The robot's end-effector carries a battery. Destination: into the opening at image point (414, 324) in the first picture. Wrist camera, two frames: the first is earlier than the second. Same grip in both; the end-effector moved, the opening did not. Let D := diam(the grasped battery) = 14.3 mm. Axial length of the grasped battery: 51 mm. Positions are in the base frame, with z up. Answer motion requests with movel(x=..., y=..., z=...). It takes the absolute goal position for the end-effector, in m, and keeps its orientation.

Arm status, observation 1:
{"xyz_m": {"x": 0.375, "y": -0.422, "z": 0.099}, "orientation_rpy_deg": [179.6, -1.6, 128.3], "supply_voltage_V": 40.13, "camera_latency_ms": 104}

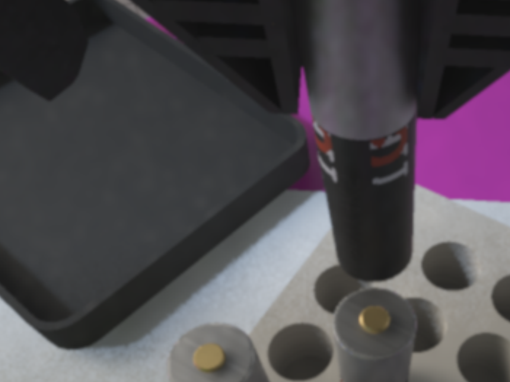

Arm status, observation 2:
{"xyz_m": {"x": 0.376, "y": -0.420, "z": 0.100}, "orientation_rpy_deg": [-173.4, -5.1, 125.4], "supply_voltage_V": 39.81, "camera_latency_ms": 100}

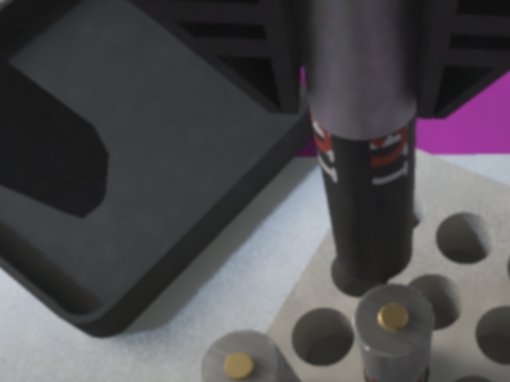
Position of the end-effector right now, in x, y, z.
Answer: {"x": 0.376, "y": -0.420, "z": 0.100}

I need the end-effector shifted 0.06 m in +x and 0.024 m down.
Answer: movel(x=0.436, y=-0.420, z=0.076)

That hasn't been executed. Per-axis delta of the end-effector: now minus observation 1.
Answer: {"x": 0.001, "y": 0.002, "z": 0.001}
